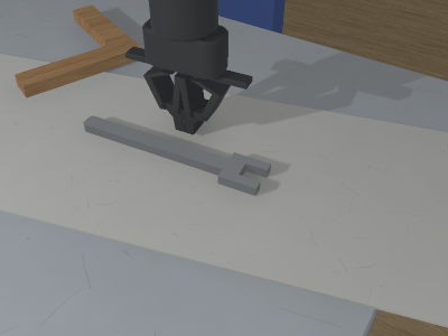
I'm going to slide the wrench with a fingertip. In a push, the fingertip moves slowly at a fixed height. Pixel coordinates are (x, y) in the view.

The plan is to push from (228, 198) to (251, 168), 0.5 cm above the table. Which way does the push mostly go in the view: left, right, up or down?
up

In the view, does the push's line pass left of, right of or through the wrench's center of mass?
Right of it

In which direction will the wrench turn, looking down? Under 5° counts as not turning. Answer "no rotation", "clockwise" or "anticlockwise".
anticlockwise
